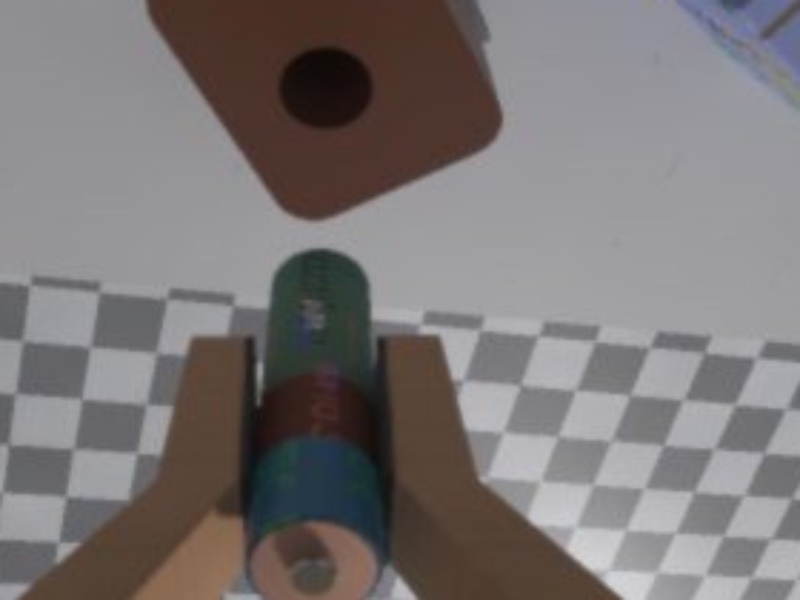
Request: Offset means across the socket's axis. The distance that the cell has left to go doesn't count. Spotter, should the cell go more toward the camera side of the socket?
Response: Yes
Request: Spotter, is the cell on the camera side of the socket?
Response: No
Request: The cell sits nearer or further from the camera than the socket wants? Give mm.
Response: Further, 17.7 mm.
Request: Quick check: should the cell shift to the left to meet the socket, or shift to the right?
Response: It should shift to the right.
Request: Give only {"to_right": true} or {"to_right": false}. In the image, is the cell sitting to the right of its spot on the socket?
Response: {"to_right": false}
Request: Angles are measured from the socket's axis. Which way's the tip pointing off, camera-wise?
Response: Away from the camera.
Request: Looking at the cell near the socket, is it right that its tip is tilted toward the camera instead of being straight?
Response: No
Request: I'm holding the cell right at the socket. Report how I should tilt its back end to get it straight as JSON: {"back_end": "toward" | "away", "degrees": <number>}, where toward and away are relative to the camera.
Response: {"back_end": "away", "degrees": 6}
